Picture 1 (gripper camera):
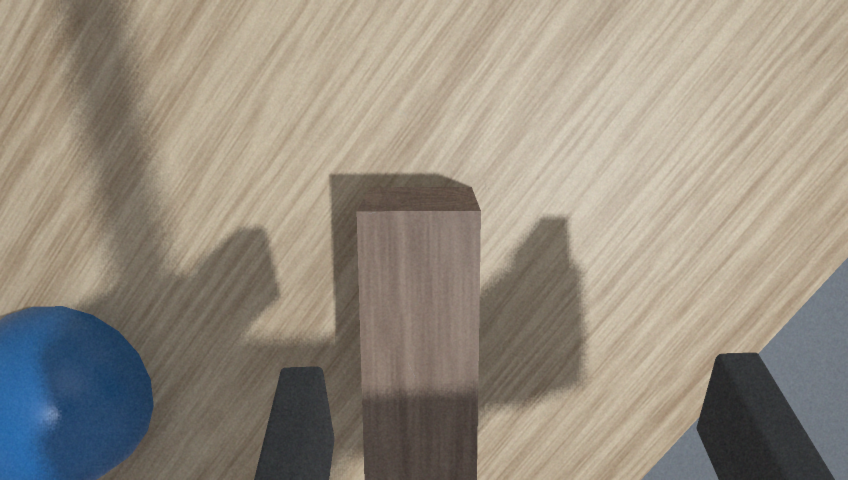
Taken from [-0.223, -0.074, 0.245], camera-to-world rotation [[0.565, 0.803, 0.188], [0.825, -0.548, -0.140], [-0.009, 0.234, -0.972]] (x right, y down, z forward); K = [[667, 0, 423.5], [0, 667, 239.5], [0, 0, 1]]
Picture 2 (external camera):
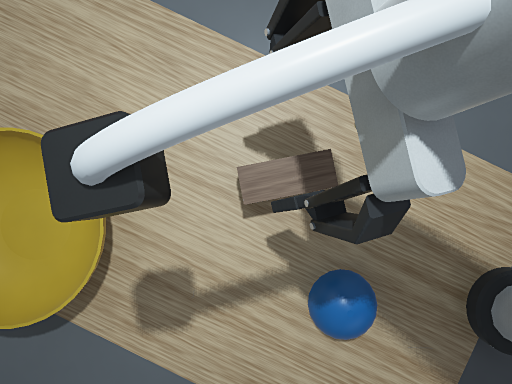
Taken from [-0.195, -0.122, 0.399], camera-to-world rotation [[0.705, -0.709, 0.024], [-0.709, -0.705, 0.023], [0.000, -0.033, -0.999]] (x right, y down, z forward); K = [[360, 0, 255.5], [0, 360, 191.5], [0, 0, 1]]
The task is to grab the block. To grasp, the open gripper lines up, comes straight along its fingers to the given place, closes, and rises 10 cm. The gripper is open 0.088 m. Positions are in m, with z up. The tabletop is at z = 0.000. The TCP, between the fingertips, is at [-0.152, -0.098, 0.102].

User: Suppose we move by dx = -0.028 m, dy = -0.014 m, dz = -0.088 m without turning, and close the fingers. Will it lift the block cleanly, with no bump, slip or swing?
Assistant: Yes.

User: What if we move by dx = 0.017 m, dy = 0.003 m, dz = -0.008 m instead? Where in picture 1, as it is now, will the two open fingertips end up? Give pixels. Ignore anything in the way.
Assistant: [385, 435] and [736, 424]

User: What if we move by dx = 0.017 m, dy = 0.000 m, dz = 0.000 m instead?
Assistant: [370, 457] and [738, 446]
